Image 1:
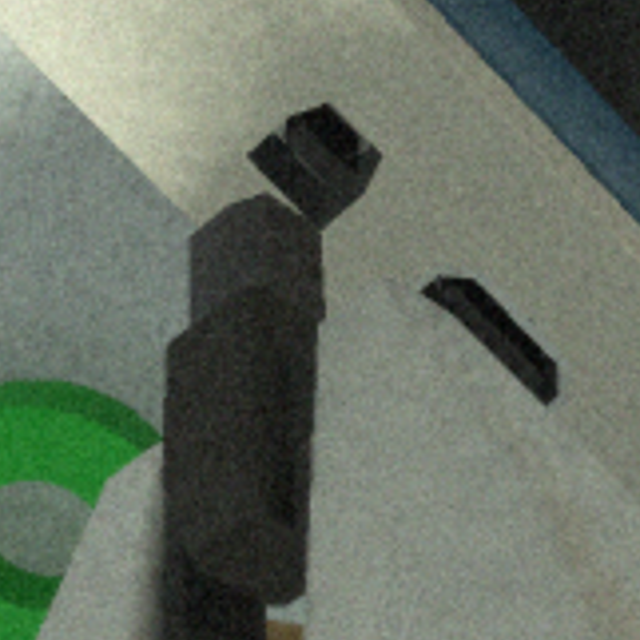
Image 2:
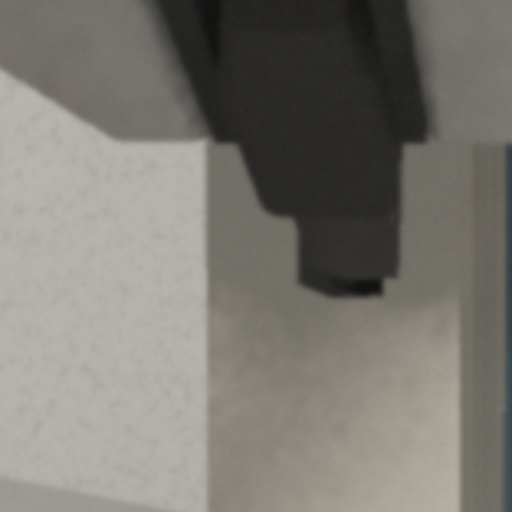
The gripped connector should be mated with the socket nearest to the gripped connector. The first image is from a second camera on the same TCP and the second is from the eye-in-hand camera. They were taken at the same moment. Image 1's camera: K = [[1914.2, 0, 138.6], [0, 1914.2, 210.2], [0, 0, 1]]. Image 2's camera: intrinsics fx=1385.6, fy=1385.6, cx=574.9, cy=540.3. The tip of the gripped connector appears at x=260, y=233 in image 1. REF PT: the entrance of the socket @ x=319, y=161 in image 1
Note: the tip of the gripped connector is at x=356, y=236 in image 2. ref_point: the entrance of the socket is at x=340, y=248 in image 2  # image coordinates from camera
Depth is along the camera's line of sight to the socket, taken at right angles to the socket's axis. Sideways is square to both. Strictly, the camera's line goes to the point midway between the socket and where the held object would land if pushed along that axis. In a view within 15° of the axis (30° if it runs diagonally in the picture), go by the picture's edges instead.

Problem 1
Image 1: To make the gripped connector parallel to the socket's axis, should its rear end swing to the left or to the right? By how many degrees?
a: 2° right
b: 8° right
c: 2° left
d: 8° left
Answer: d

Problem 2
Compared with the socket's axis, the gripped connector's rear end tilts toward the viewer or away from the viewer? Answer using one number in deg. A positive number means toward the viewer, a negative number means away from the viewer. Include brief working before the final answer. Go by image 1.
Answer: If it were straight, the gripped connector would be seen about 20° from end-on
It's seen about 43° from end-on
Its rear end leans 43 - 20 = 23° away from the viewer, so its leading end points toward the viewer
Final answer: -23

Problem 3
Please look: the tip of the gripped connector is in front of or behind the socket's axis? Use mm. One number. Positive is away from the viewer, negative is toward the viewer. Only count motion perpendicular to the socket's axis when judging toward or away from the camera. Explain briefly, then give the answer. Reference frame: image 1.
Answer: Image 1: leading end at x=260, y=233, socket at x=319, y=161
Image 2: leading end at x=356, y=236, socket at x=340, y=248
Let g be the gap along the axis, d the offset away from image 1's camera, and s the offset to the right in image 1
s ≈ -3.5 mm
In image 1 it looks 6.1 mm out along the axis: 0.3 g + 0.95 d + 0.04 s = 6.1
In image 2 it looks -0.8 mm out along the axis: 0.41 g - 0.46 d + 0.79 s = -0.8
Solving: g = 9.0 mm, d = 3.7 mm
Final answer: 3.7

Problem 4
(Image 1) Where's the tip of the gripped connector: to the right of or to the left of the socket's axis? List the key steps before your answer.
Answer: Leading end at x=260, y=233, socket at x=319, y=161
Gap along the axis ≈ 8.9 mm
Pushed straight in, it lands at x=268, y=196
Its miss has a component of 44.1 px to the left
Scale that way ≈ 12.51 px/mm
Offset = 44.1 / 12.51 = 3.5 mm
Final answer: left

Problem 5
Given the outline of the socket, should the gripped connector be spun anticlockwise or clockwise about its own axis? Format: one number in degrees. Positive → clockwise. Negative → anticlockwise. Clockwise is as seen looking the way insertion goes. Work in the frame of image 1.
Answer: 3

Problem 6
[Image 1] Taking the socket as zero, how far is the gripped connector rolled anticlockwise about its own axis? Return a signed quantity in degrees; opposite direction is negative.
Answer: 3

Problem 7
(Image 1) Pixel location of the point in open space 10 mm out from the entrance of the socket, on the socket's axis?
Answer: x=313, y=201

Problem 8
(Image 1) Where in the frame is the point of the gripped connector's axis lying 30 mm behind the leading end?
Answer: x=268, y=552

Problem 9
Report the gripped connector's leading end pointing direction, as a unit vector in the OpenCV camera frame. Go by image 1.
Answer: [0.03, -0.68, 0.73]

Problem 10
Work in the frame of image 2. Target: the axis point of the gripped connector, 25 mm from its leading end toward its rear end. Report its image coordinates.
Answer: x=302, y=34

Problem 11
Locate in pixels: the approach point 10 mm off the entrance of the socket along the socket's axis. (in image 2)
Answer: x=292, y=228

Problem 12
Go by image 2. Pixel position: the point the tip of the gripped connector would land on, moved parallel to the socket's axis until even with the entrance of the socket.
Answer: x=394, y=253

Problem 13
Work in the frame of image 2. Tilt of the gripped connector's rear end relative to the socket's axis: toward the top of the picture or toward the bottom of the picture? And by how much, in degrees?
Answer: up, 24°

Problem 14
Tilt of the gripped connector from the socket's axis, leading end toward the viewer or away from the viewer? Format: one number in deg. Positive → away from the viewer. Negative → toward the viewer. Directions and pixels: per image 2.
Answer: 4

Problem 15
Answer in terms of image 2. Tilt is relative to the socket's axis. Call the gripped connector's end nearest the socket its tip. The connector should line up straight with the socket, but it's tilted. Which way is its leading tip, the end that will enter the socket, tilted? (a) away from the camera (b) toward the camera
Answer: a
